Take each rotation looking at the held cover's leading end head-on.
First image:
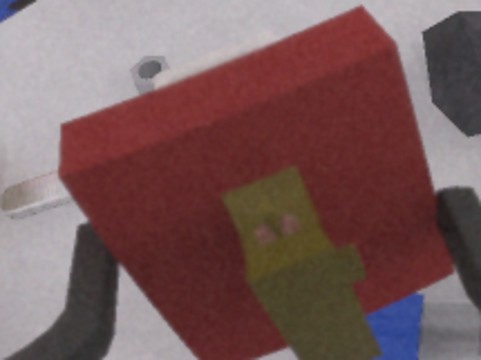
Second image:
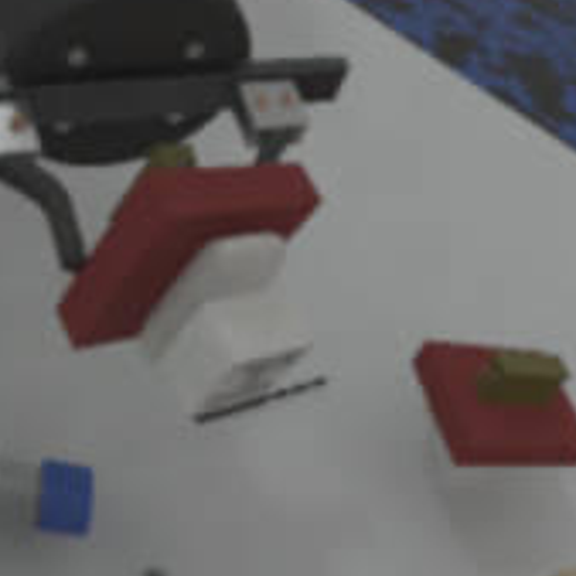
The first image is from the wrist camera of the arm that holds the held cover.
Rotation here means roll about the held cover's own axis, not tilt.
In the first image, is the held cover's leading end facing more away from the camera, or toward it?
away

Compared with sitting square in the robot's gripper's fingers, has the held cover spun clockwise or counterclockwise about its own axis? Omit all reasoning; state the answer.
clockwise
